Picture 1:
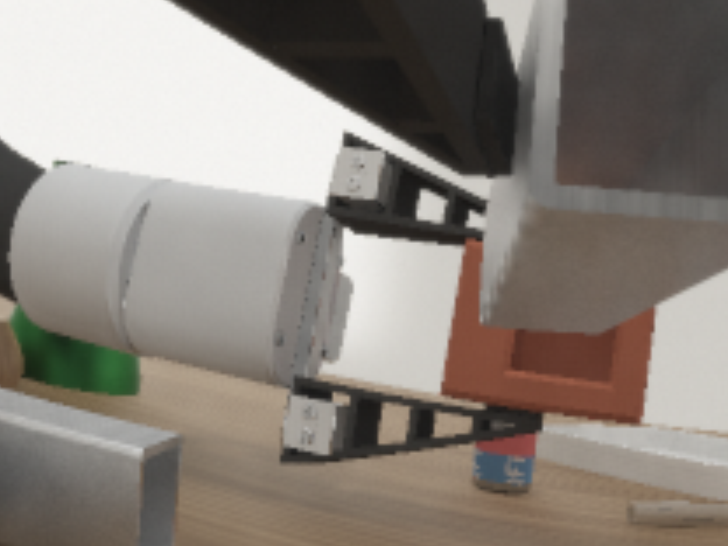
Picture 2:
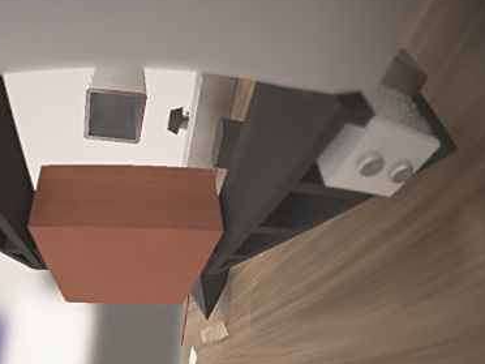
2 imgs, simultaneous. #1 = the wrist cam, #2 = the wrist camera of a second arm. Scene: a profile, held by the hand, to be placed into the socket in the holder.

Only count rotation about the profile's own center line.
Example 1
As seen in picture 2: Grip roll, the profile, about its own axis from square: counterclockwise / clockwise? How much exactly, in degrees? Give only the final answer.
0 degrees
